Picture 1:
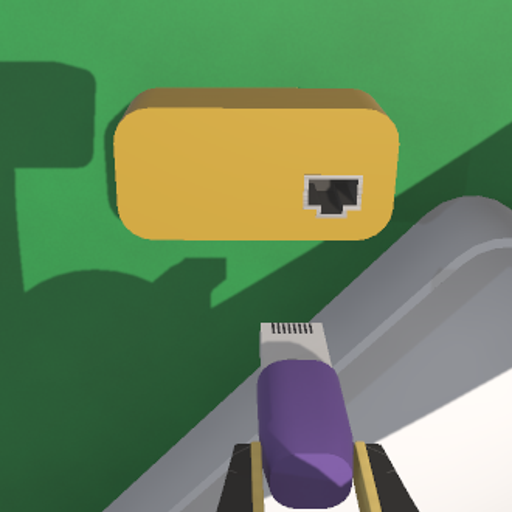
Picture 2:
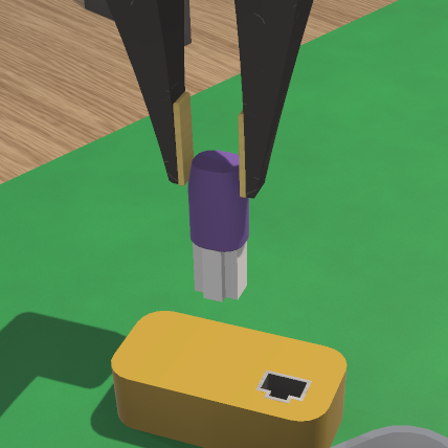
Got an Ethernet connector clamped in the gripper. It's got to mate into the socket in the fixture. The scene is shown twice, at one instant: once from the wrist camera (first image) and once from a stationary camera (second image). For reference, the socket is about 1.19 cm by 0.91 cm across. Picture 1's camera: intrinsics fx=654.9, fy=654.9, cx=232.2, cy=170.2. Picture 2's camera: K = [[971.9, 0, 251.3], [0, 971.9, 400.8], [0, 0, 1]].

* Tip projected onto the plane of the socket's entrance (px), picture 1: (277,241)
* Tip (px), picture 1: (290,336)
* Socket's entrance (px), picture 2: (283,385)
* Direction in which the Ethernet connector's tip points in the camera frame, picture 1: [0.00, -0.33, 0.94]
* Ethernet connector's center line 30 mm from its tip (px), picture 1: (306,452)
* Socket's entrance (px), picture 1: (332,192)
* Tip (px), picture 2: (221,288)

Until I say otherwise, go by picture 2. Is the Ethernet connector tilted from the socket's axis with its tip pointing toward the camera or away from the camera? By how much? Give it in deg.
Toward, 1°

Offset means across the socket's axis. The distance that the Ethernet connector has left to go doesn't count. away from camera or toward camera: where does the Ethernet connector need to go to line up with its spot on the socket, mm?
away from camera, 8 mm

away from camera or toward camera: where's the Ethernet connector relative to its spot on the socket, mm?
toward camera, 8 mm
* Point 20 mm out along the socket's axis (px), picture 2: (285,331)

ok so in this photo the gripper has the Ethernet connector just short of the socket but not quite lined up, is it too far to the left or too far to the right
too far to the left

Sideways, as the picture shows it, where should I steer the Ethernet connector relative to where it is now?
Further right
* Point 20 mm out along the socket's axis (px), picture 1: (346,228)
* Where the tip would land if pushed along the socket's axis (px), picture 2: (225,404)
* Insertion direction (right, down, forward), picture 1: [0.00, -0.35, 0.94]
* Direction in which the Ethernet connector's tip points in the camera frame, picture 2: [0.00, 0.74, 0.67]

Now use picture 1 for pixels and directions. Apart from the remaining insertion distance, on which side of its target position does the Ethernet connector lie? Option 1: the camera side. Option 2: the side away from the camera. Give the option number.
2

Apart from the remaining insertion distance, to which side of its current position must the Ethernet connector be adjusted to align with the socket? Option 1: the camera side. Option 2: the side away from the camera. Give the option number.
1

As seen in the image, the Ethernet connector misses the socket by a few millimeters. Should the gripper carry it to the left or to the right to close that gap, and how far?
To the right, 16 mm

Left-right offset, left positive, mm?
16 mm
